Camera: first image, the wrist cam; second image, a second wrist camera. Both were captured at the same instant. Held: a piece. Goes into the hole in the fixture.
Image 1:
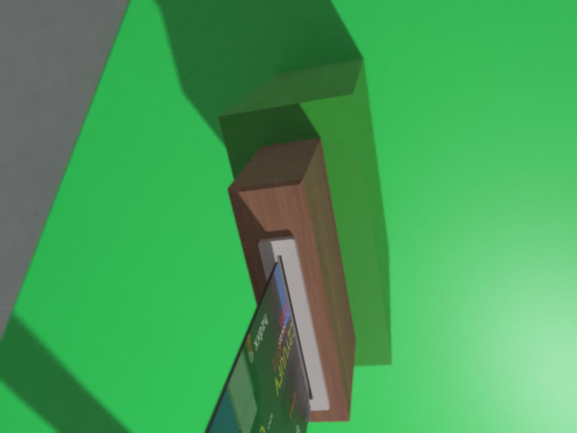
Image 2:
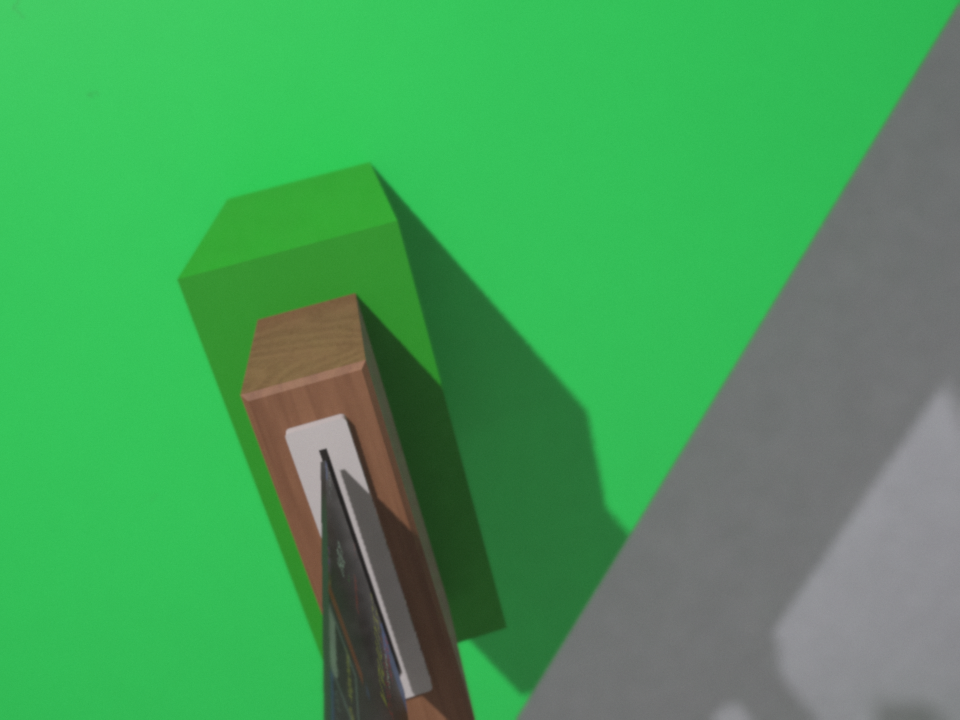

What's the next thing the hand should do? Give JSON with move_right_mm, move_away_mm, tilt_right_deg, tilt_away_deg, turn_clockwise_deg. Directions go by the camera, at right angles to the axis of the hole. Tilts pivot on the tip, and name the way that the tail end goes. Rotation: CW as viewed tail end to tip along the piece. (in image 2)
{"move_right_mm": 0.0, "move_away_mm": 0.0, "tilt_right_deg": 0, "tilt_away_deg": -1, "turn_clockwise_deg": 0}
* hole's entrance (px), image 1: (295, 331)
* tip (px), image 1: (294, 338)
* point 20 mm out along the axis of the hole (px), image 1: (284, 375)
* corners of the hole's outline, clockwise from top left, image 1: (276, 258), (281, 257), (312, 397), (308, 397)
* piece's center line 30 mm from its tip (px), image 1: (275, 410)
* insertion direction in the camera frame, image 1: [0.17, -0.40, 0.90]
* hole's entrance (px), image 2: (364, 572)
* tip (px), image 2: (365, 583)
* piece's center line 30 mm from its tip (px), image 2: (375, 698)
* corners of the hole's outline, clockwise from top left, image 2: (320, 454), (328, 452), (403, 676), (396, 678)
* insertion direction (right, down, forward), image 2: [-0.18, -0.34, 0.92]
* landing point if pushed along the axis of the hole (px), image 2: (364, 572)
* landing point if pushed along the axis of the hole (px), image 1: (296, 331)
